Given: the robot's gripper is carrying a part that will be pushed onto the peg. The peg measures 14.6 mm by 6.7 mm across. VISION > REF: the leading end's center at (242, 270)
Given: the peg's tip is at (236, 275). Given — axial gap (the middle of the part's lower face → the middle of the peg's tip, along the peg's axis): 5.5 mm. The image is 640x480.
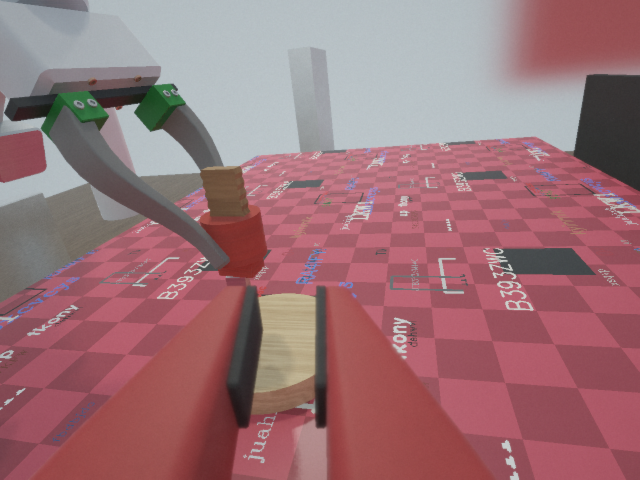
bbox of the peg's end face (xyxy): [225, 272, 248, 277]
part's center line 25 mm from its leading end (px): (234, 236)
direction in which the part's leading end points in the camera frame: [0.11, 0.91, 0.40]
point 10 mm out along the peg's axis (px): (234, 262)
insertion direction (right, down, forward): [0.11, 0.91, 0.40]
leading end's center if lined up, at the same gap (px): (235, 268)
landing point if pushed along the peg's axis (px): (243, 277)
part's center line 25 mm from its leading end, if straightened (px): (234, 236)
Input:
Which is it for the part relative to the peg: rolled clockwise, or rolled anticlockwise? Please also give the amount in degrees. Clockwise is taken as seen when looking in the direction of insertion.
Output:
6° clockwise
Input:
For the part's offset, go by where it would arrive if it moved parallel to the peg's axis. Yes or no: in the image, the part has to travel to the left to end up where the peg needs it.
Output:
Yes
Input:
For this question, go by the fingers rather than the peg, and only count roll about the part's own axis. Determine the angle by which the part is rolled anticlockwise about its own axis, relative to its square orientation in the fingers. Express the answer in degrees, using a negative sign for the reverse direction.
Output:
0
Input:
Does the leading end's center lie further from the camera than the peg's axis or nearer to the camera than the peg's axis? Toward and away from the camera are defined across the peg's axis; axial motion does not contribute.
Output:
nearer
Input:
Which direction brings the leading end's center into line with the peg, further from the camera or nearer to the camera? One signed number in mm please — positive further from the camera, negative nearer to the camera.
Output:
6
